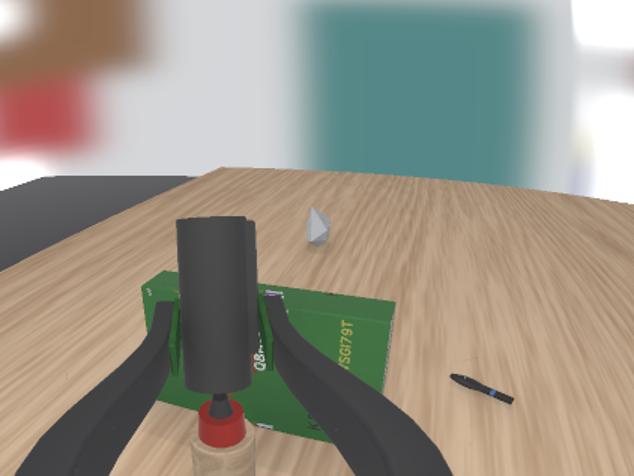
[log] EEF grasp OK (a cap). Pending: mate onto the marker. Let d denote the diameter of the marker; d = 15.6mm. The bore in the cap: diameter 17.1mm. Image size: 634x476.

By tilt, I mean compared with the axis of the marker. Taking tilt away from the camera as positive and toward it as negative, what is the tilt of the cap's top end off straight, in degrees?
+19°

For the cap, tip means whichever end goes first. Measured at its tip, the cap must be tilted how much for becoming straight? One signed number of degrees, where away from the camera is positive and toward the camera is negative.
+19°

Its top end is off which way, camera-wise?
Away from the camera.
